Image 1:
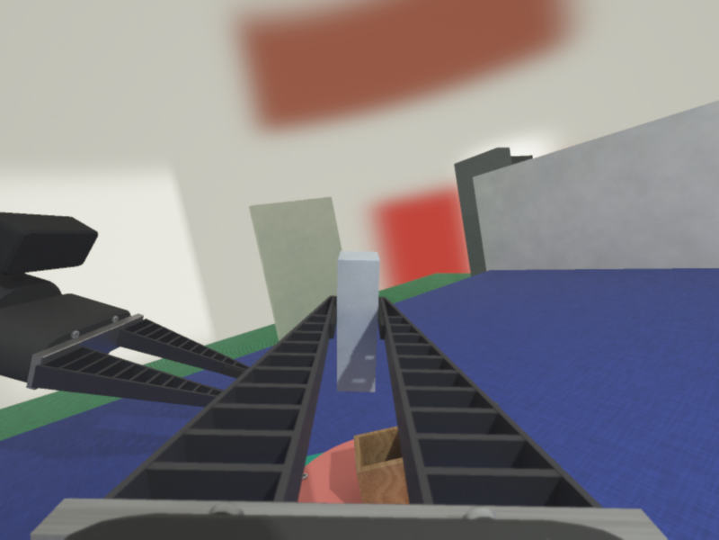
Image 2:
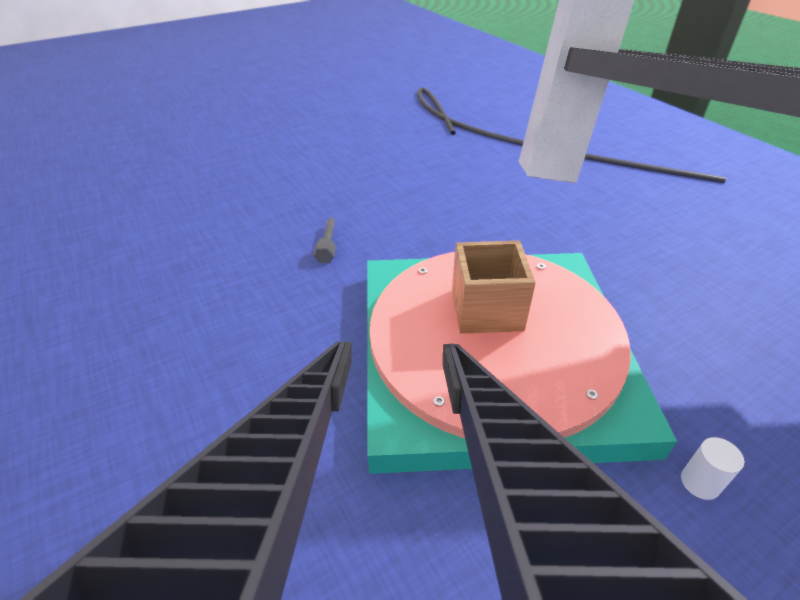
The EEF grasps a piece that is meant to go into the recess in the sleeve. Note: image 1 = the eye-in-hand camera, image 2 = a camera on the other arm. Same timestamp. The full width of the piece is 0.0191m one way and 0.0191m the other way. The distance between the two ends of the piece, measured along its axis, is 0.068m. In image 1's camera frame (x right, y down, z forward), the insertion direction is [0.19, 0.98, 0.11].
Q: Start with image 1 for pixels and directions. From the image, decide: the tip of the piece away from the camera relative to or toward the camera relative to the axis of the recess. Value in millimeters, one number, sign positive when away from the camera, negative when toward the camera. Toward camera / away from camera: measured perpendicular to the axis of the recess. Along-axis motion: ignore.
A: -14
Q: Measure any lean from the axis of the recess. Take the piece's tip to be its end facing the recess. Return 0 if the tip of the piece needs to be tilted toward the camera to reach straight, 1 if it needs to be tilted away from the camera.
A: 0
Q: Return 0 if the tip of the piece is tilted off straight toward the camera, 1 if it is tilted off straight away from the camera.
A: 1
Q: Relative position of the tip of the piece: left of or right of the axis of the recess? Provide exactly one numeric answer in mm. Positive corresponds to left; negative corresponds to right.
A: 7
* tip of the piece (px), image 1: (356, 381)
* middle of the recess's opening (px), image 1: (381, 446)
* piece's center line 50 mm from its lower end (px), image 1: (357, 291)
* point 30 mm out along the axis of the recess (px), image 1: (372, 398)
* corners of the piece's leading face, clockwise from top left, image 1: (340, 371), (372, 372), (373, 392), (337, 391)
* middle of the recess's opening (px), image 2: (493, 261)
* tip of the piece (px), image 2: (546, 172)
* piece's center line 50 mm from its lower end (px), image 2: (586, 31)
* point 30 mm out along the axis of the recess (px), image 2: (501, 206)
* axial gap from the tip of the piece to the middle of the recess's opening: 49 mm
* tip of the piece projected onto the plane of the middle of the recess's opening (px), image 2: (526, 268)
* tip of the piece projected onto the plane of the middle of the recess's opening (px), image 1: (373, 465)
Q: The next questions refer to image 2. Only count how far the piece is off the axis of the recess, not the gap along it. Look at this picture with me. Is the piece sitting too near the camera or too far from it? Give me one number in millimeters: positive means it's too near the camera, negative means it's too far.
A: +2 mm
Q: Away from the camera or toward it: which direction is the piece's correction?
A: Away from the camera.
